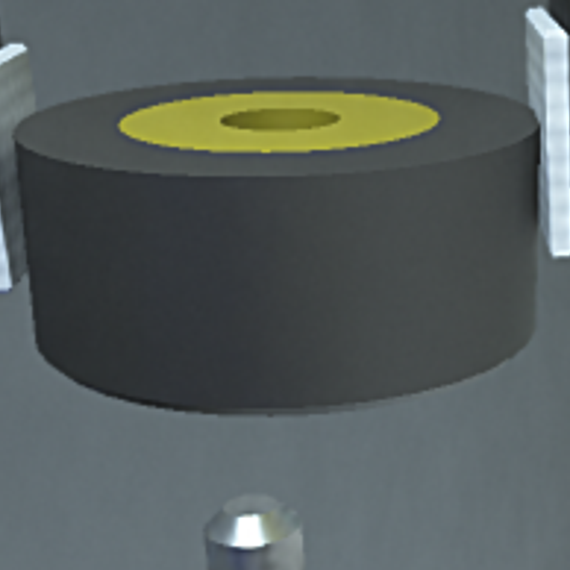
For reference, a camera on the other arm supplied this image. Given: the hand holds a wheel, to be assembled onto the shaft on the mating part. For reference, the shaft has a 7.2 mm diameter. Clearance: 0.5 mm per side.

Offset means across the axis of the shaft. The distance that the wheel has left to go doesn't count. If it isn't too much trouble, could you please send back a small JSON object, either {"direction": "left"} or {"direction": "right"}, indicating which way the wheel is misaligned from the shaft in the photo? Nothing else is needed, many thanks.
{"direction": "right"}
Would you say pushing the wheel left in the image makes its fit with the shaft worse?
No
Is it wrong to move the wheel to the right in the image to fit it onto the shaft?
Yes
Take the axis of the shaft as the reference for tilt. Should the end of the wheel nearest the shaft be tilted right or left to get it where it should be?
right
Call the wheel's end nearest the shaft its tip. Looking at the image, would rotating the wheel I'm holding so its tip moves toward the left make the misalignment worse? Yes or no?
Yes
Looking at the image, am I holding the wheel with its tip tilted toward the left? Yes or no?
Yes
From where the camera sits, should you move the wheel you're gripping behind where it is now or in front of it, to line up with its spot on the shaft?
In front
